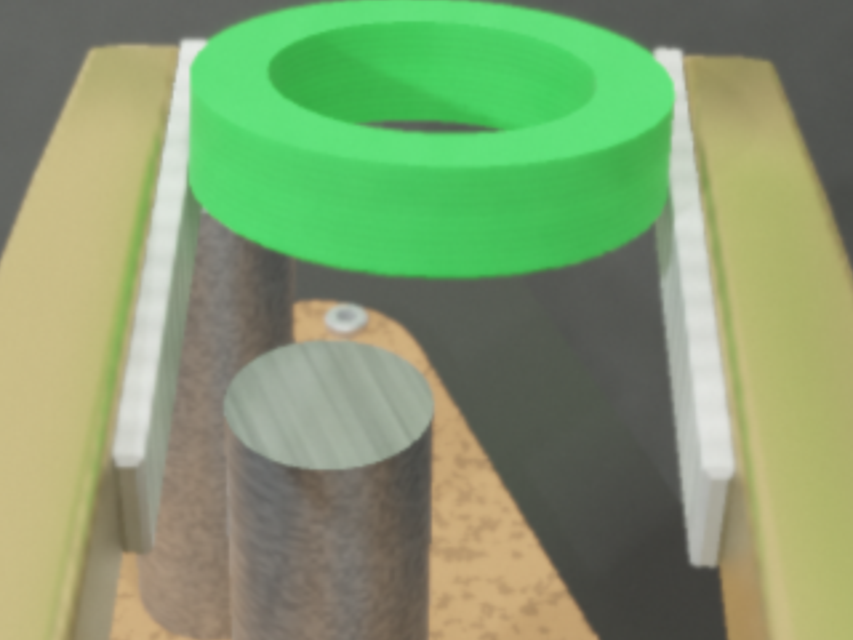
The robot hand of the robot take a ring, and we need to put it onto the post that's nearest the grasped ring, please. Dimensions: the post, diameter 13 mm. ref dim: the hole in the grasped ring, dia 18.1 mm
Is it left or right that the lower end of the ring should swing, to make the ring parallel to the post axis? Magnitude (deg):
right, 2°
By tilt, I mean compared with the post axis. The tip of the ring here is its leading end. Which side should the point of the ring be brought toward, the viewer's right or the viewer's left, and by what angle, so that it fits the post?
The viewer's right, 2°
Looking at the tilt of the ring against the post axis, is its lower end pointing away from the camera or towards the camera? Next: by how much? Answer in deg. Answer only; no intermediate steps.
towards, 9°
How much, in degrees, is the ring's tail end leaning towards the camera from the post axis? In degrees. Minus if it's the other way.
-9
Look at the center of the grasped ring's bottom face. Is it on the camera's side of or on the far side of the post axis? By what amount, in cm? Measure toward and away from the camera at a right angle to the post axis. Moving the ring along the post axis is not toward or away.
camera's side, 0.52 cm
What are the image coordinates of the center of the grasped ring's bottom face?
[427, 178]
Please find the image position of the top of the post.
[329, 401]
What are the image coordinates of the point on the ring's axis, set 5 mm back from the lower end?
[431, 93]
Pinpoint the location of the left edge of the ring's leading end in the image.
[189, 171]
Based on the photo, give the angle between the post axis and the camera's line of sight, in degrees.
53°
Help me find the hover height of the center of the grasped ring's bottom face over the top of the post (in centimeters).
1.94 cm
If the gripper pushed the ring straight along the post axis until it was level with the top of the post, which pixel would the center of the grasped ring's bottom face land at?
[422, 455]
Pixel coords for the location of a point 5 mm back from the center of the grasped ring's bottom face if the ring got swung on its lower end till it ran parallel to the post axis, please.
[429, 100]
